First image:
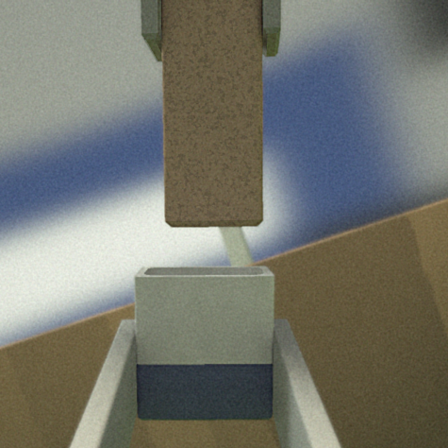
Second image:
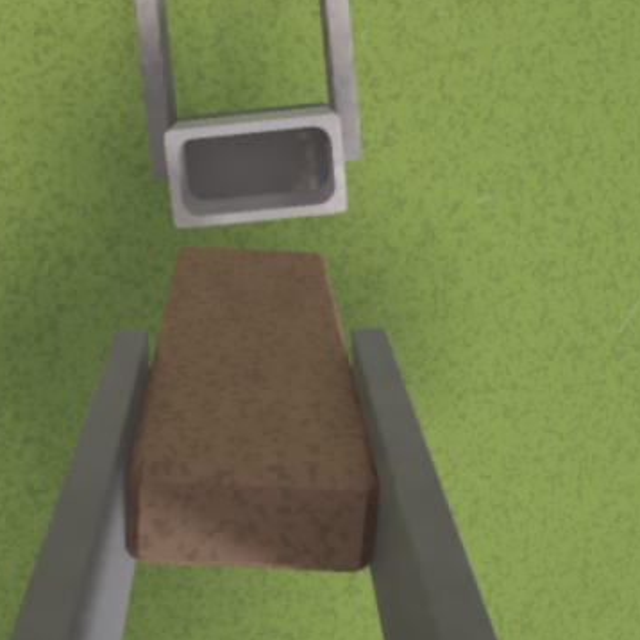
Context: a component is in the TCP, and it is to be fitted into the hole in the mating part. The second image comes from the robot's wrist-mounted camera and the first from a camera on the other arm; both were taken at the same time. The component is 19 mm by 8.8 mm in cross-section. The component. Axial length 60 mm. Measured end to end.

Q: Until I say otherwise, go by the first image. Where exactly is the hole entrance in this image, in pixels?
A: [204, 270]

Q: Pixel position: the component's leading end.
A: [214, 227]

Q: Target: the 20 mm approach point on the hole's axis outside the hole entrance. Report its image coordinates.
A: [203, 155]

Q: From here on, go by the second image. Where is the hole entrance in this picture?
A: [256, 171]

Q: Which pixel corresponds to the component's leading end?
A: [249, 280]

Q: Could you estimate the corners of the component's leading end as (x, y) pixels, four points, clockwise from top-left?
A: [185, 252], [315, 258], [312, 306], [184, 300]

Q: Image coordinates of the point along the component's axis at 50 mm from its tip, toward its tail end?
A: [250, 463]

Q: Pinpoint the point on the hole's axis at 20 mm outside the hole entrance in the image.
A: [255, 194]

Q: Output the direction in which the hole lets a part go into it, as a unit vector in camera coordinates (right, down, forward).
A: [0.03, -0.23, 0.97]

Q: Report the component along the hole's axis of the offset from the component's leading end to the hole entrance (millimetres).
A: 7.0 mm

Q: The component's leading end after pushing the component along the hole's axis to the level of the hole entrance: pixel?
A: [250, 268]

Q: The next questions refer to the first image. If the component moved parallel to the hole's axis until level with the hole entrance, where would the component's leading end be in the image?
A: [214, 261]

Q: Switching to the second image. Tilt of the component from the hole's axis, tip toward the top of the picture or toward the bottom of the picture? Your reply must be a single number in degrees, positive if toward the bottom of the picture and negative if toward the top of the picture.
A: -4

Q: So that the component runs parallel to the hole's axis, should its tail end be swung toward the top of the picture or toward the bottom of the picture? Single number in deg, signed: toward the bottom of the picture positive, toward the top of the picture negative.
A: -4

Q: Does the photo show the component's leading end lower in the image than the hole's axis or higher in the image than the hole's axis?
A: lower

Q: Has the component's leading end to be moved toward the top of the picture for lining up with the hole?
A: yes

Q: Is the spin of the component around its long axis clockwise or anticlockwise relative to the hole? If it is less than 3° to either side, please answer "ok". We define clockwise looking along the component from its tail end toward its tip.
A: clockwise

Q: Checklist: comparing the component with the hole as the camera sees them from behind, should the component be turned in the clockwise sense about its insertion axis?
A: No

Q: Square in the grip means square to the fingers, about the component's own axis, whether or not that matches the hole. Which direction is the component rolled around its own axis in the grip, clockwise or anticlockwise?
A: clockwise

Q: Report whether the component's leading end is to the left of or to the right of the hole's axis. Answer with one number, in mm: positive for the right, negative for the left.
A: -0.8

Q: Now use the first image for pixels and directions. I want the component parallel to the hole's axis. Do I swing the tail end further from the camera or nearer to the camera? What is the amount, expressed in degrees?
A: nearer, 4°

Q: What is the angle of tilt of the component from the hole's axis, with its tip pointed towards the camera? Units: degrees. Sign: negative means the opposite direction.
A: +4
